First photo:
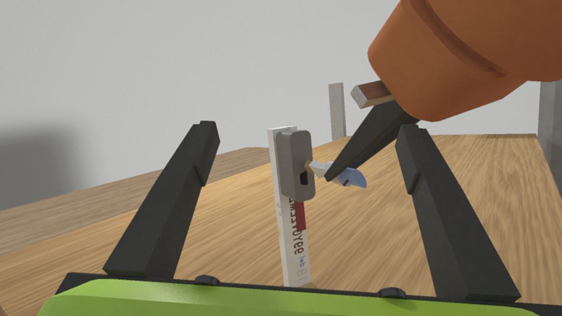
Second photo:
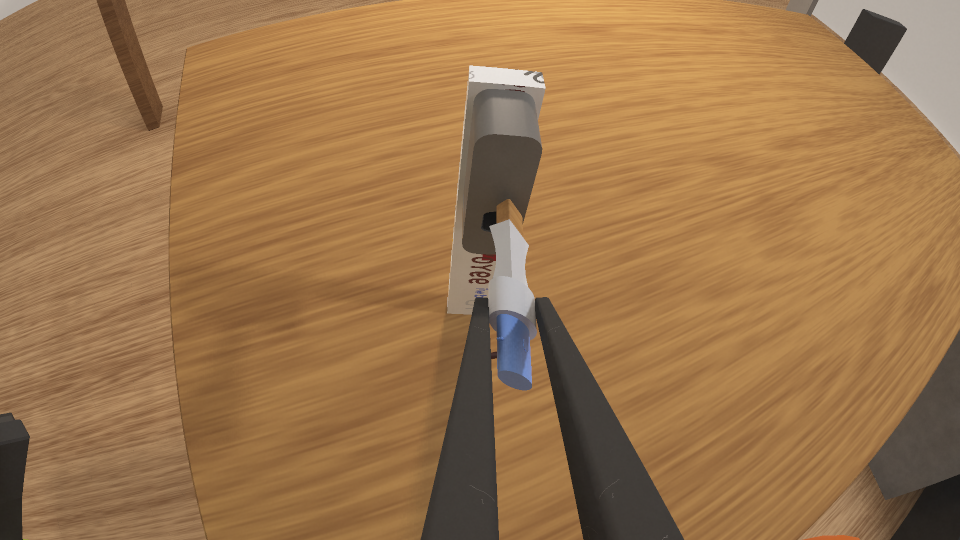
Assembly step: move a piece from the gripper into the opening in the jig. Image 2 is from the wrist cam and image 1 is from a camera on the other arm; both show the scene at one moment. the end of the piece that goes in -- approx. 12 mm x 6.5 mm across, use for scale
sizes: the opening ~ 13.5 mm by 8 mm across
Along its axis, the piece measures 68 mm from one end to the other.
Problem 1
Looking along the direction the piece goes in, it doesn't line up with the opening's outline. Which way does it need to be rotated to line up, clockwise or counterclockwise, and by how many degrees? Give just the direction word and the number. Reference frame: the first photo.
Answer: clockwise 34
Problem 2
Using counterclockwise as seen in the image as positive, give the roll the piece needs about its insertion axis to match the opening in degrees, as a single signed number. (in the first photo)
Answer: -34
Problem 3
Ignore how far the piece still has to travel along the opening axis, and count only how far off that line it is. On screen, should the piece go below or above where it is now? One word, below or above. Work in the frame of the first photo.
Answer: below
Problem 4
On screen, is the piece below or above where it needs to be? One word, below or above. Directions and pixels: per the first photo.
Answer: above
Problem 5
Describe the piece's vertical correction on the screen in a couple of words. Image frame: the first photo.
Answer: Move it down
